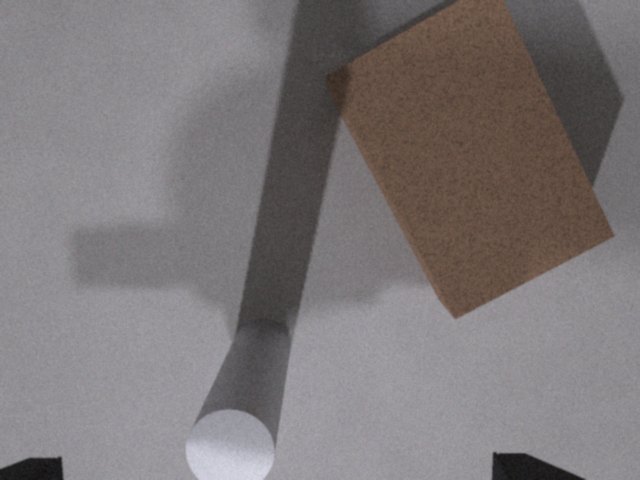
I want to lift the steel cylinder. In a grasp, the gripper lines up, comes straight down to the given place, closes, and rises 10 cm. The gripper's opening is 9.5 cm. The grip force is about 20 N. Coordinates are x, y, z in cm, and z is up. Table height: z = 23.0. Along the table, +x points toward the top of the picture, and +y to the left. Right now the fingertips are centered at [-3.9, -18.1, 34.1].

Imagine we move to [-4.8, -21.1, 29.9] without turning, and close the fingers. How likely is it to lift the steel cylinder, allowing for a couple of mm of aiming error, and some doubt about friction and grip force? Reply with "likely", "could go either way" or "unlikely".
unlikely

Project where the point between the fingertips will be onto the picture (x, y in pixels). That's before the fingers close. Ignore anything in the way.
[388, 420]

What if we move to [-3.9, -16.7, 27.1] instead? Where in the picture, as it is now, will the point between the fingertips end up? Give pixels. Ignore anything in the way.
[253, 359]

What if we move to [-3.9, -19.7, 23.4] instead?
[335, 326]

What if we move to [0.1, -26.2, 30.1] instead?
[572, 259]

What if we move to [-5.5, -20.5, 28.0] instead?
[365, 412]
